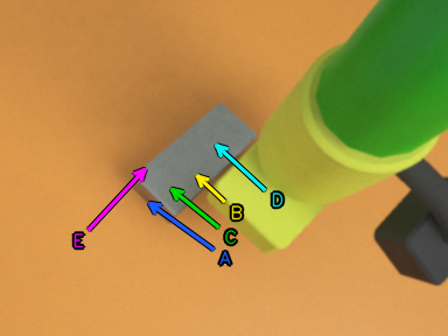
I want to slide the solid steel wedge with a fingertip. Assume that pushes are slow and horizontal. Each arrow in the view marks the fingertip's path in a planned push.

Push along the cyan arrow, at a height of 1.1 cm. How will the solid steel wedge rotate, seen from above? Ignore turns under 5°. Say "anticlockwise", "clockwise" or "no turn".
anticlockwise
